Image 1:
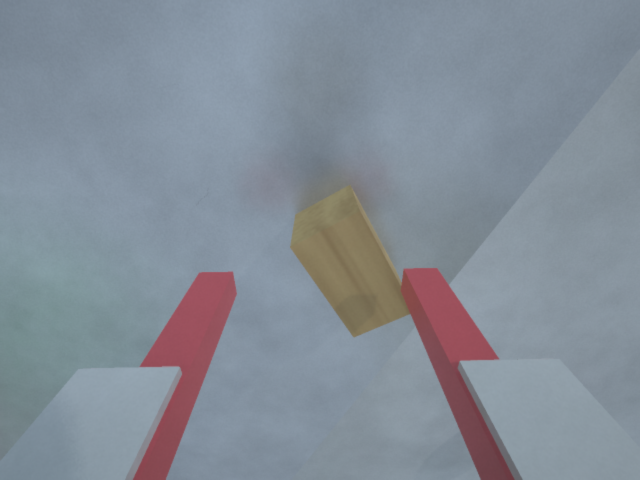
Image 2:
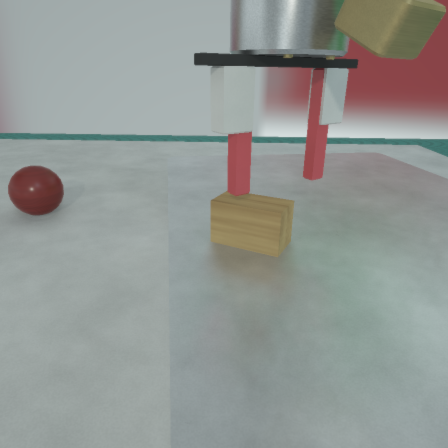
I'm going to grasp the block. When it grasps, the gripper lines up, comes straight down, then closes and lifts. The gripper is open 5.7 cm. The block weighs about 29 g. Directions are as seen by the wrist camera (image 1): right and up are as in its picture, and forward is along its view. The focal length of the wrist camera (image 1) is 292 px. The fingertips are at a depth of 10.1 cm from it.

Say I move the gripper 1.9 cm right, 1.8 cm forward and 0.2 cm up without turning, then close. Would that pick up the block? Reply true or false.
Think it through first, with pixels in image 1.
Open fingertips: (294, 268) and (434, 266)
Their height above the table: 2.6 cm
Way in: clear.
The fingers overlap it by 0.6 cm from their tips.
Width at the pads: 3.5 cm
Once gripped, the pads press on it about 15° from head-on.
Weight: about 29 g
Center of mass: (351, 260), 0.3 cm horizontally from the middle of where it's gripped
The pads can hold that.
Answer: true

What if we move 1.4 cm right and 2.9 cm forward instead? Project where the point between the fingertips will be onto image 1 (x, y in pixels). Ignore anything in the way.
(351, 270)

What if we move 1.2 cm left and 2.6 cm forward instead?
(290, 271)

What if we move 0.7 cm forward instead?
(318, 276)

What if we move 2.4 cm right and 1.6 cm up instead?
(389, 233)
